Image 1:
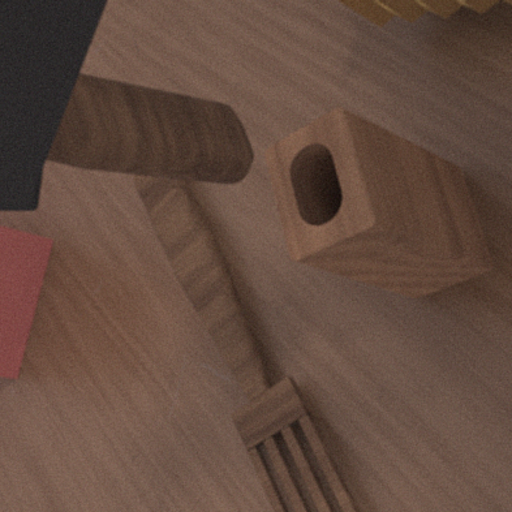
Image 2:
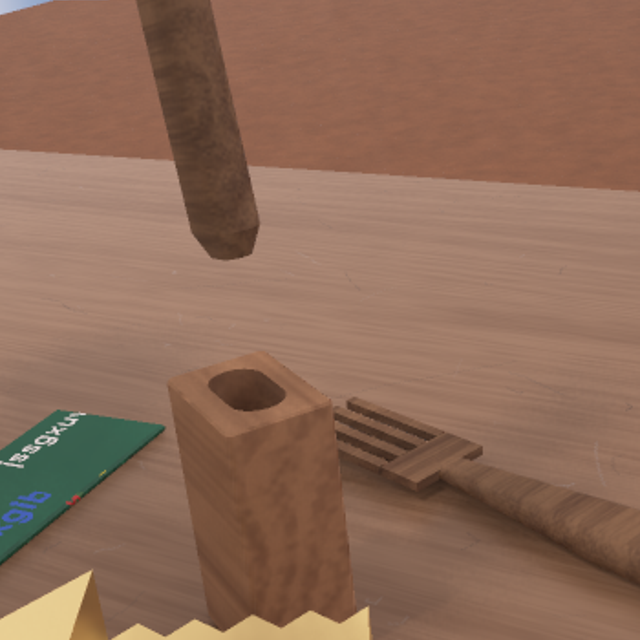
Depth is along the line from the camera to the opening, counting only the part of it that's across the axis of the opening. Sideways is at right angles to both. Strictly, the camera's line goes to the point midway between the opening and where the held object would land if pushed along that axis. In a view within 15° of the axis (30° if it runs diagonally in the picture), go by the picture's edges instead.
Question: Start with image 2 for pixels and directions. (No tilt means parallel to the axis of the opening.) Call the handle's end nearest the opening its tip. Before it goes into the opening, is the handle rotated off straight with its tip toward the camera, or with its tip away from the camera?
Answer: It's rotated with its tip toward the camera.
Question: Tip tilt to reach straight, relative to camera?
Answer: 10° away from the camera.
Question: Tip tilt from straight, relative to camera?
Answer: 10° toward the camera.
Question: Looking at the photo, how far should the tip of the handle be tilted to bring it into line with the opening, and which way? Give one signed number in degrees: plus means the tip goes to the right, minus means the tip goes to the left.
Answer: -5°
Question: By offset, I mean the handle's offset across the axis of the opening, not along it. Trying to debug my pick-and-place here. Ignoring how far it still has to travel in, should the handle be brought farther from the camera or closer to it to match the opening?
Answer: Farther
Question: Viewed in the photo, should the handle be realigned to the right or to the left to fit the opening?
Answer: Left
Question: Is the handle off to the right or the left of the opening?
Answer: It's off to the right.
